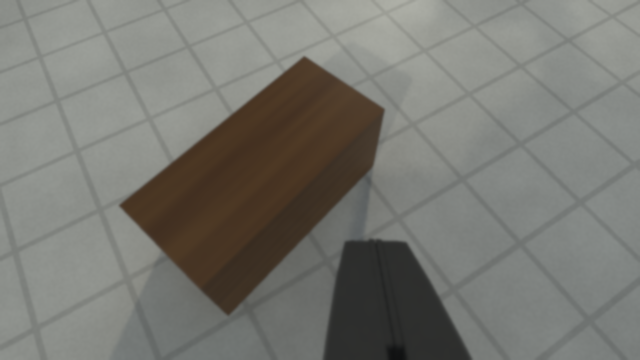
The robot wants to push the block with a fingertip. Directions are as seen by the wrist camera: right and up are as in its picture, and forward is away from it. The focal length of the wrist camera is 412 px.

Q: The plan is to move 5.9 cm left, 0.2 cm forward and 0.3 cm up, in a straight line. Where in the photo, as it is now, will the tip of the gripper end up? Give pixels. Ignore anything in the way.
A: (138, 235)

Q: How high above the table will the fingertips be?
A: 1.7 cm

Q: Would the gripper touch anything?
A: Yes

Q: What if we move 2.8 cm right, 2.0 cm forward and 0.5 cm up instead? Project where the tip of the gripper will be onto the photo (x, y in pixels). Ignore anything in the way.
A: (459, 223)

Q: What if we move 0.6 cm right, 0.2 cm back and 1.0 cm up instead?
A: (399, 209)
